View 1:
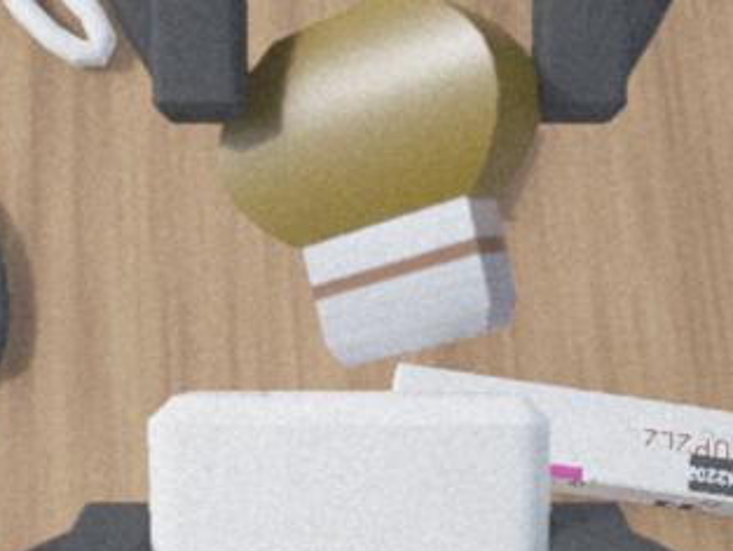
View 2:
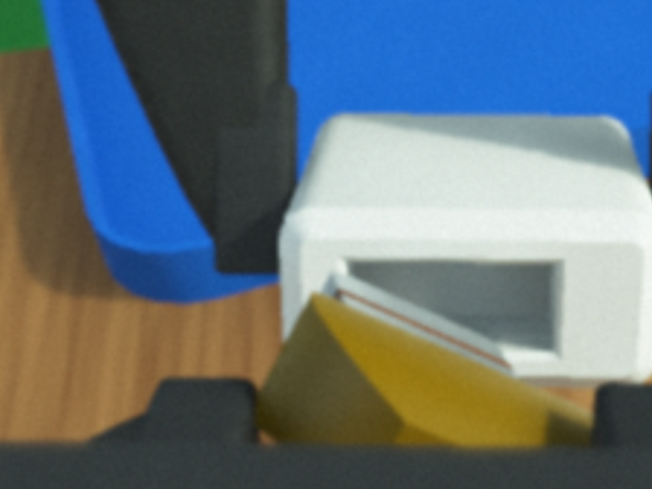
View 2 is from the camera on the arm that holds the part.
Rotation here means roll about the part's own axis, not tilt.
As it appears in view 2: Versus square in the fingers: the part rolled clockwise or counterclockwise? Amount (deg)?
29° clockwise

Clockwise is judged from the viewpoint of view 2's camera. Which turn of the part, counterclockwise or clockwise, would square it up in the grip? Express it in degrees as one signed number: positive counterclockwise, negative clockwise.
29

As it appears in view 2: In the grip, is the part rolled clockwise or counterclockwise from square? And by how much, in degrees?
29° clockwise
